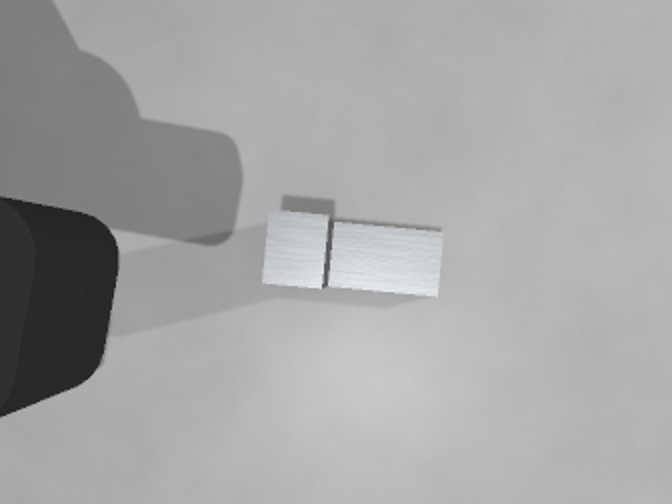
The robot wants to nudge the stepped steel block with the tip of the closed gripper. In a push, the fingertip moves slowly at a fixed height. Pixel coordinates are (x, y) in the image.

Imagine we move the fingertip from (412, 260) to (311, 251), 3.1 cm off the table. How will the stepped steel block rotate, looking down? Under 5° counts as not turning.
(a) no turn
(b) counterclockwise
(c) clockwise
a

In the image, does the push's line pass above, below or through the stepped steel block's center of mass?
Through it
